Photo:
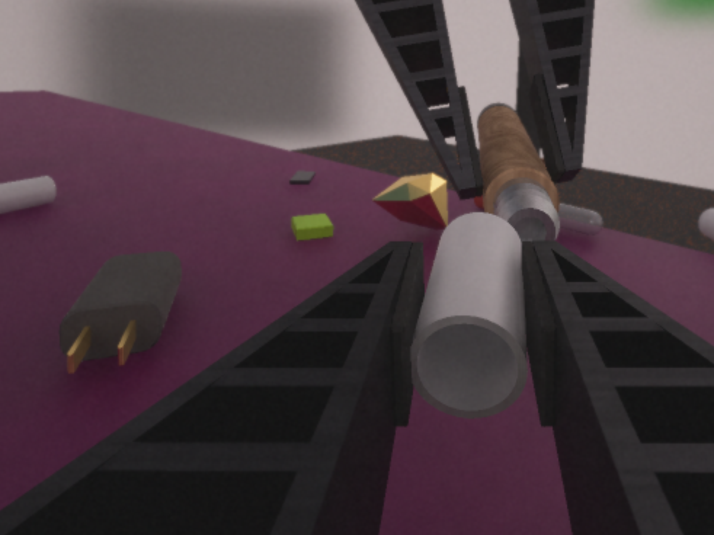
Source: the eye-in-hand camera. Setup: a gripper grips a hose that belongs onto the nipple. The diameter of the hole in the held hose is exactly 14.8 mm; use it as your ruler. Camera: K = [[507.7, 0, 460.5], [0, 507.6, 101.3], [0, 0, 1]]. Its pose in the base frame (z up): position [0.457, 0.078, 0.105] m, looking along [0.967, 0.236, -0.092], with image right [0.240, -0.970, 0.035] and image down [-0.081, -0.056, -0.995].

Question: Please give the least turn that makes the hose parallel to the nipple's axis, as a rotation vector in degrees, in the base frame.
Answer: [-1, 5, 4]
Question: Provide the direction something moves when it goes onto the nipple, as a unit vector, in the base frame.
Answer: [0.97, 0.23, 0.06]
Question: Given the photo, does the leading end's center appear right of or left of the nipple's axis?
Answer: Left
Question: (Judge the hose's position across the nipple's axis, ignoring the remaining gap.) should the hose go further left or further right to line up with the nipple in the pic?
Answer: further right
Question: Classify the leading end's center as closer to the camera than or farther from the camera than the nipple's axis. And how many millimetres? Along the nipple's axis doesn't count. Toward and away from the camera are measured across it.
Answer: 0 mm
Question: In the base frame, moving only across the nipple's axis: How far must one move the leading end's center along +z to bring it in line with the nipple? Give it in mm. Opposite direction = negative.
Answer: 2
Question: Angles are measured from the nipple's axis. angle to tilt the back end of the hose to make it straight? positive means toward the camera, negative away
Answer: +4°
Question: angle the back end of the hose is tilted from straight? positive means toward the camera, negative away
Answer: -4°
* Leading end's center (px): (480, 250)
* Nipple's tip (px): (529, 232)
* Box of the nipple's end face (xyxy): [504, 208, 555, 256]
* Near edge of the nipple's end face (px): (526, 208)
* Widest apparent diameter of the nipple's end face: 52 px
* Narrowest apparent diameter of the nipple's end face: 49 px
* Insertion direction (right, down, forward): [0.02, -0.15, 0.99]
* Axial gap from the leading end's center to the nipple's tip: 4 mm
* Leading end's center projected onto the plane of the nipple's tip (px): (480, 241)
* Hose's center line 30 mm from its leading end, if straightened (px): (484, 337)
